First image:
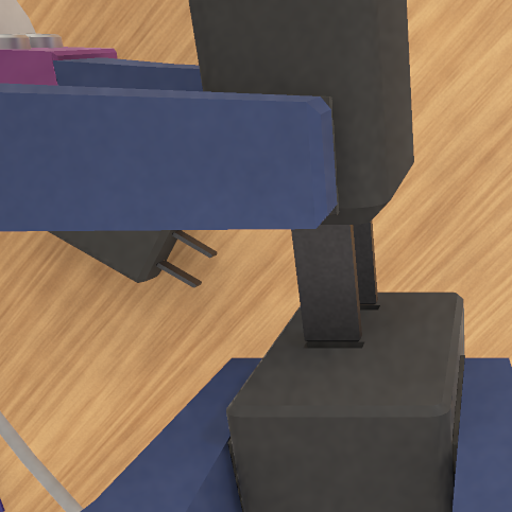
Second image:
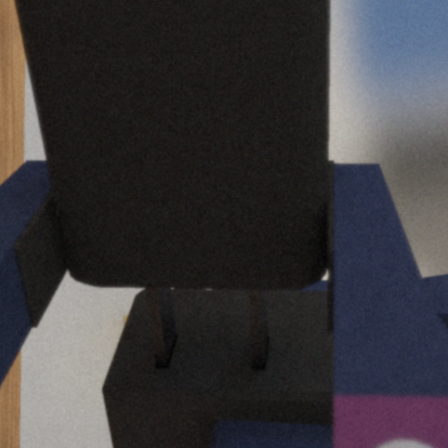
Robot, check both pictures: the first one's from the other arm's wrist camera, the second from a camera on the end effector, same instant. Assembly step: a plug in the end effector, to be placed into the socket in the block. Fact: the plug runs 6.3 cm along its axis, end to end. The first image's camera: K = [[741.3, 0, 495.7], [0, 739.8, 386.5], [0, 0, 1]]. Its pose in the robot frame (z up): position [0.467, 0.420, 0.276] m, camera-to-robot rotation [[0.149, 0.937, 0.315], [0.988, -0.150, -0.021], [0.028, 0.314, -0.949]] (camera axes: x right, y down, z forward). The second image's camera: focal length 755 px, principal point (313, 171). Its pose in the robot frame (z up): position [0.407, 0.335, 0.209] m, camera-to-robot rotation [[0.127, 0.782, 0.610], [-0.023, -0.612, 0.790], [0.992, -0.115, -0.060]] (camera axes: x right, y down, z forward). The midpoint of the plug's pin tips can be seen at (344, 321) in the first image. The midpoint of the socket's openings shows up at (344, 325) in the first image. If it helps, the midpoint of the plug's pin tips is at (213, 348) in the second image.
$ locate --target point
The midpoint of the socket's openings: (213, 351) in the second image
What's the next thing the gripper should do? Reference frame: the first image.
It's lined up and straight, so slide it straight in.
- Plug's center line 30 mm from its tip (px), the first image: (318, 52)
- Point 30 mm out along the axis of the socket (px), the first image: (319, 57)
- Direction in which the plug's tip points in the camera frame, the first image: [0.00, 0.90, 0.43]
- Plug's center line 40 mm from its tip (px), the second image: (188, 69)
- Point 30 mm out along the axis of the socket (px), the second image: (196, 155)
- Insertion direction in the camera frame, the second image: [0.00, 0.87, 0.49]
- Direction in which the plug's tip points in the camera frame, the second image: [0.00, 0.87, 0.49]
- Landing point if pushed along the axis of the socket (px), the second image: (213, 351)
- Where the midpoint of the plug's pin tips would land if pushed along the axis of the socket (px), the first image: (344, 325)
